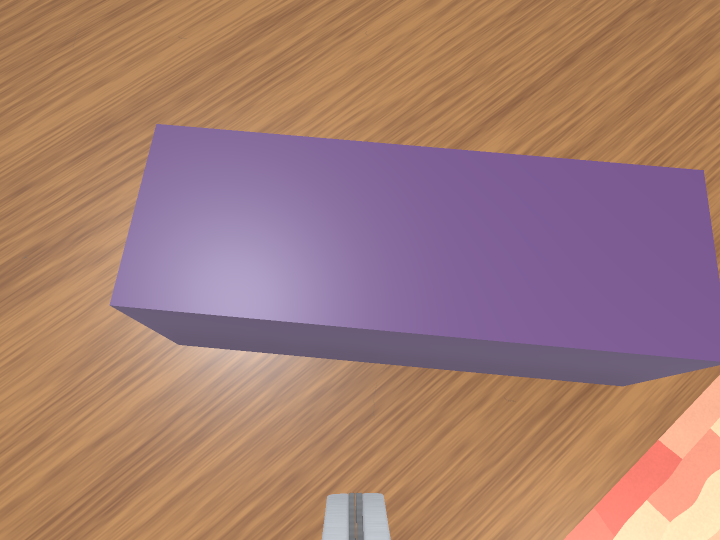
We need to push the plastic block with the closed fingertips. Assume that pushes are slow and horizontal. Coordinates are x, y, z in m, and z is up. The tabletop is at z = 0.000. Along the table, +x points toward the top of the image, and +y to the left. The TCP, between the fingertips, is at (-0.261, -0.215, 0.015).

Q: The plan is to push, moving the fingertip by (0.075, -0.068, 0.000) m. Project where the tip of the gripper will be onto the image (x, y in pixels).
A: (563, 253)

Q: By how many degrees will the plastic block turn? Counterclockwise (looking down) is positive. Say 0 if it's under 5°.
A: 27
